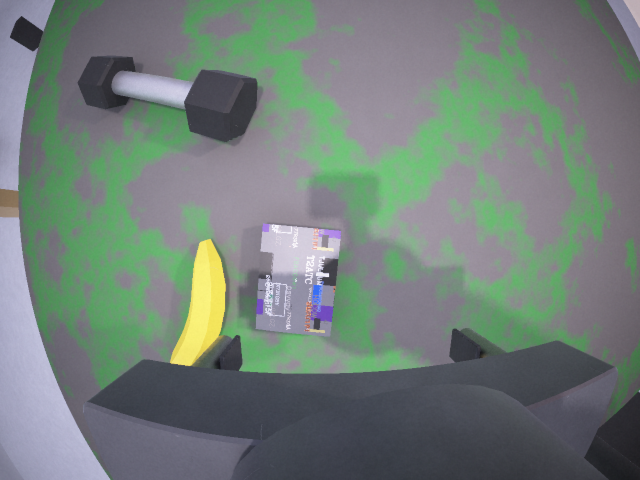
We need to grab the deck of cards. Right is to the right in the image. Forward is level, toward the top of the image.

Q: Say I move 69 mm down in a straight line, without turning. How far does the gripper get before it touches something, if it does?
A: All the way
